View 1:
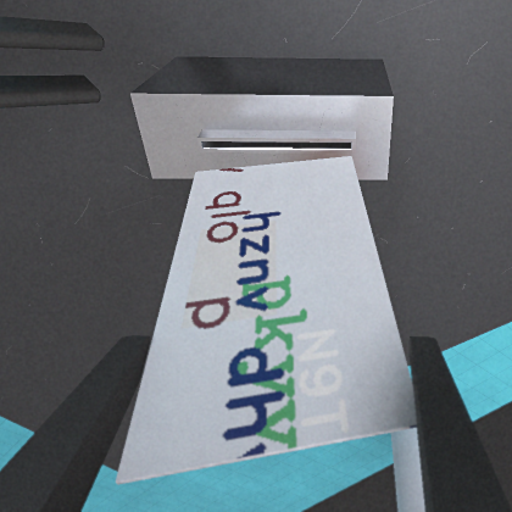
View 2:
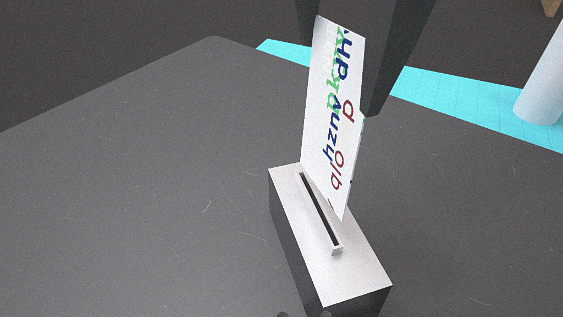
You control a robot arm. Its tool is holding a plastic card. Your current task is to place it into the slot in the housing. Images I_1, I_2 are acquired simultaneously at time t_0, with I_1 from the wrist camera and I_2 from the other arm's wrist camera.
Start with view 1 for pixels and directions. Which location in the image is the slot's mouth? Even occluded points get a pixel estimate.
(277, 145)
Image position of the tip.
(275, 164)
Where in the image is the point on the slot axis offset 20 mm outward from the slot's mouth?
(268, 174)
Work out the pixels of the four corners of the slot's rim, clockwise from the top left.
(202, 141), (351, 143), (351, 149), (203, 148)
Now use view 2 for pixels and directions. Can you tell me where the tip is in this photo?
(319, 189)
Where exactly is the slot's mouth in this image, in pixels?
(317, 205)
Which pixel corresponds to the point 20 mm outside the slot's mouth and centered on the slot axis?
(319, 181)
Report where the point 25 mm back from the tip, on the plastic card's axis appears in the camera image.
(324, 151)
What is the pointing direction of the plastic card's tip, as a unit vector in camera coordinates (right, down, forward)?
[-0.05, 0.83, 0.56]
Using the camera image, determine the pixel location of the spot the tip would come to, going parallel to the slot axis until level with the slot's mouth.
(317, 203)
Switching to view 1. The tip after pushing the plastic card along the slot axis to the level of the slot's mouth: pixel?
(280, 147)
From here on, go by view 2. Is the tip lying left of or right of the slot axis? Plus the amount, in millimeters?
0 mm
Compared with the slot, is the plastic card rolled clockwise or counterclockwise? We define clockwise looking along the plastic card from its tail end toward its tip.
Counterclockwise
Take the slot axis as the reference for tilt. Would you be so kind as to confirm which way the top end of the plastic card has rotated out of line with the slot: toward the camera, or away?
Away
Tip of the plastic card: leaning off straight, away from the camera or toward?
Toward
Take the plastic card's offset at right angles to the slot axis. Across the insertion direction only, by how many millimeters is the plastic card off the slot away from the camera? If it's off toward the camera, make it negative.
+1 mm
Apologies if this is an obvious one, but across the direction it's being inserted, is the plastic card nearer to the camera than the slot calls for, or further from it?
further
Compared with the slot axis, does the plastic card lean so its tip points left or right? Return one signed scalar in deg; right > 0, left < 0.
-1.5
